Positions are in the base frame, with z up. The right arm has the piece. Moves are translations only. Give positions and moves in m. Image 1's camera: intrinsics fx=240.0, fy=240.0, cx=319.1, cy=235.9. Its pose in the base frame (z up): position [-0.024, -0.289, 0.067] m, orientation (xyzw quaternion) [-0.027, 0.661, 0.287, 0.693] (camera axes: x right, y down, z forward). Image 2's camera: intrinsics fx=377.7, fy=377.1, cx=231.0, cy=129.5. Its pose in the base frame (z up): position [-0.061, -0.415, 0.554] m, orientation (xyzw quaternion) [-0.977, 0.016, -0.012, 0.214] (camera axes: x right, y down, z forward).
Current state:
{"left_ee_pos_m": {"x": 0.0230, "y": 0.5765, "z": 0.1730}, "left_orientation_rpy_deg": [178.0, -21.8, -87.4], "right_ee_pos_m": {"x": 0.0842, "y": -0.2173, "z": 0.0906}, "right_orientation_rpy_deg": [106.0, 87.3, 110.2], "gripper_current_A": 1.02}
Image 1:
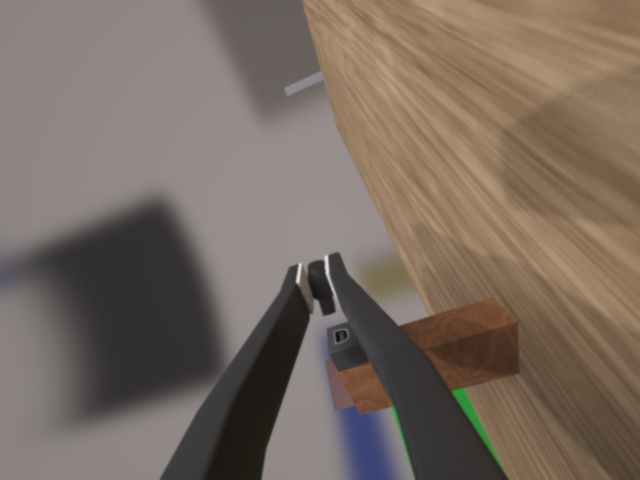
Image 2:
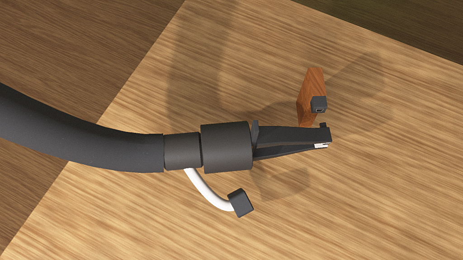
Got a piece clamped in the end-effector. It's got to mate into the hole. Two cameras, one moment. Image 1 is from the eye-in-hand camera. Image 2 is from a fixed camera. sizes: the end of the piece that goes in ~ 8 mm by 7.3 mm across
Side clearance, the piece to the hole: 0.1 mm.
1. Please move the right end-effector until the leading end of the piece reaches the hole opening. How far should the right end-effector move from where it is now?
{"x": -0.0009, "y": 0.0201, "z": 0.0000}
